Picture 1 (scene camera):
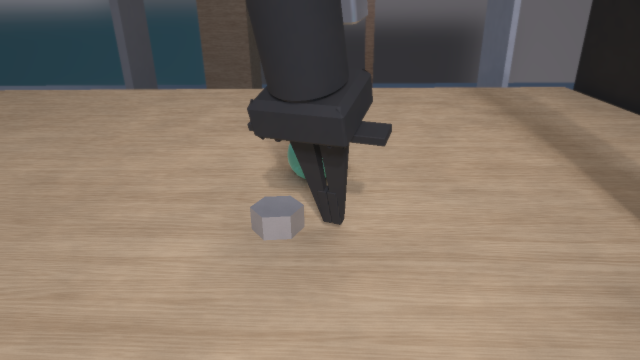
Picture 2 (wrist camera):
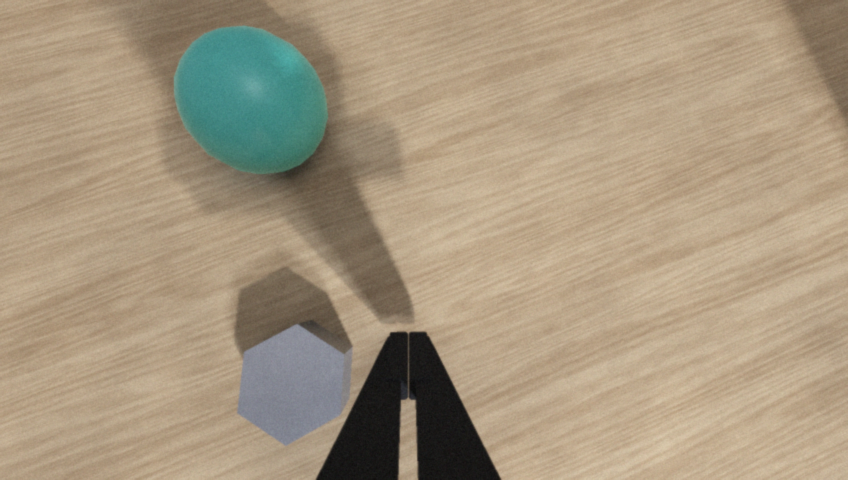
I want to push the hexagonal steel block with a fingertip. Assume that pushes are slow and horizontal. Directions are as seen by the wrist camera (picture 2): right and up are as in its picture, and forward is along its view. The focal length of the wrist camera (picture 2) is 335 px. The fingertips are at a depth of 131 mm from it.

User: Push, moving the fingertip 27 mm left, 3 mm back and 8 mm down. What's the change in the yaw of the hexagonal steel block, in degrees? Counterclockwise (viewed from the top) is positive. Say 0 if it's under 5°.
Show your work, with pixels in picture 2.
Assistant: The push goes from (408, 340) to (338, 362).
In picture 2, it goes mostly left.
The center of mass is at (300, 376).
The push's line passes through the center of mass.
Pushing left, through the center of mass, slides it with almost no turn.
Answer: 0

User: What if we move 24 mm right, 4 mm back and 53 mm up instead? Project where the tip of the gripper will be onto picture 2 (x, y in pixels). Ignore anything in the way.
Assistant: (471, 202)
